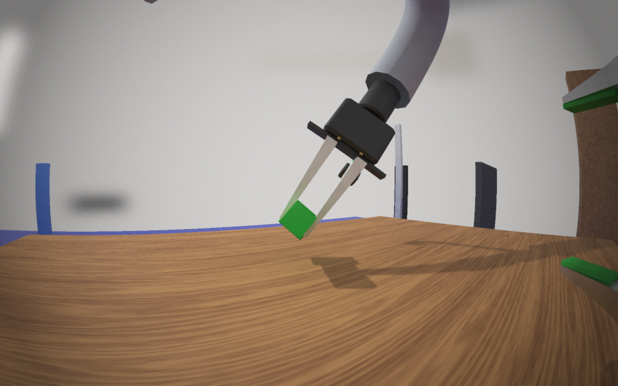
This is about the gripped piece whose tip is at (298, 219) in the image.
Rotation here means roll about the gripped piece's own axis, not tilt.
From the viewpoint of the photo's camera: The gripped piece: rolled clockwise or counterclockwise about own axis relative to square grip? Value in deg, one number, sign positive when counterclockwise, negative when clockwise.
-6
